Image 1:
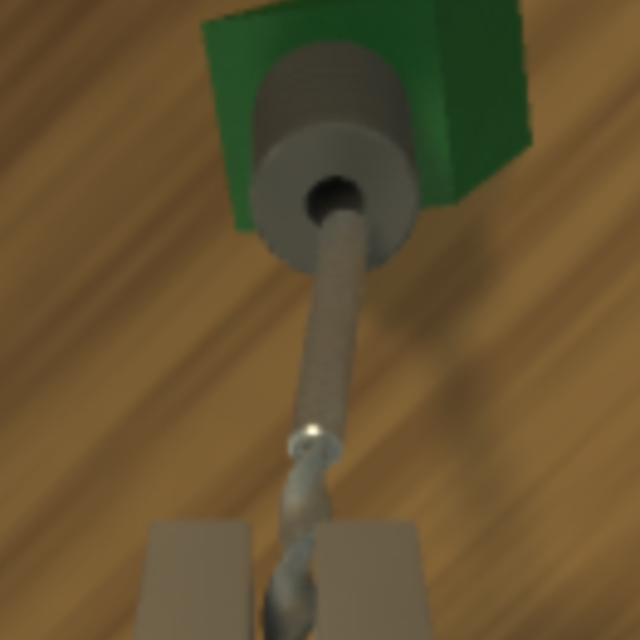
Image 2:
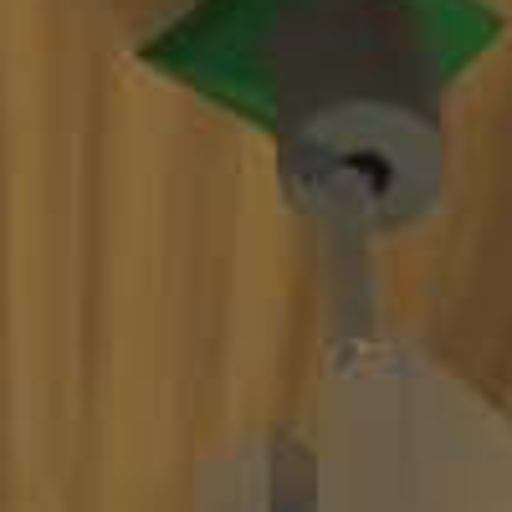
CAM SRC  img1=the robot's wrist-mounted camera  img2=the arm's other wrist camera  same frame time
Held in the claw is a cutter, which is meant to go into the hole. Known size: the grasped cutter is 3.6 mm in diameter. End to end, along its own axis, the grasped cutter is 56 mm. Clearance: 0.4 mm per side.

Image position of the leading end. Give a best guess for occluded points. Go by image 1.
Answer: (346, 226)

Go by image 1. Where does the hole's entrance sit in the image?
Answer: (334, 203)

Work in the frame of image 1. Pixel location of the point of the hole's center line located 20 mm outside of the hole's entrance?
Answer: (340, 331)

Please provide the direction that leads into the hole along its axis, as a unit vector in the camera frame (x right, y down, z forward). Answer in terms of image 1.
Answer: [0.00, -0.57, 0.82]

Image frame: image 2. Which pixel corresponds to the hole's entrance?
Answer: (363, 175)

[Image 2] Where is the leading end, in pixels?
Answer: (346, 187)

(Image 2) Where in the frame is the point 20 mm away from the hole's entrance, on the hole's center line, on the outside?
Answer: (385, 359)

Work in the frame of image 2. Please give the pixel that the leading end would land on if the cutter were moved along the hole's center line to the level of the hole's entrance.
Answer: (345, 173)

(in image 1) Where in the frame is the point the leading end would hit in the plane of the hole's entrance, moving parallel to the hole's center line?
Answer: (345, 217)

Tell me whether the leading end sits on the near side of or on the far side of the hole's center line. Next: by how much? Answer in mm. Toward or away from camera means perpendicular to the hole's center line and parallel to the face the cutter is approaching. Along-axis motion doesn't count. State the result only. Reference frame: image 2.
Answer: 0.3 mm to the near side

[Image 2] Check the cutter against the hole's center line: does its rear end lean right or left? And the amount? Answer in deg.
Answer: 2 deg left

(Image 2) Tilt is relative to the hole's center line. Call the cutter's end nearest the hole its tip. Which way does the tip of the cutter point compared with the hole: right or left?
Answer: Right

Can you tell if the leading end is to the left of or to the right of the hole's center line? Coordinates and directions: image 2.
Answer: Left

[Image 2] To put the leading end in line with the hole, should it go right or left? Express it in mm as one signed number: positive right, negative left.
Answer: 1.3

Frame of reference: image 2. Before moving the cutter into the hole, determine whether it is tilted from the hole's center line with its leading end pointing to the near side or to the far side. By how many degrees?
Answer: 12 deg to the far side

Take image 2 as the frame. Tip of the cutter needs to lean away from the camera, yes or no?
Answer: No
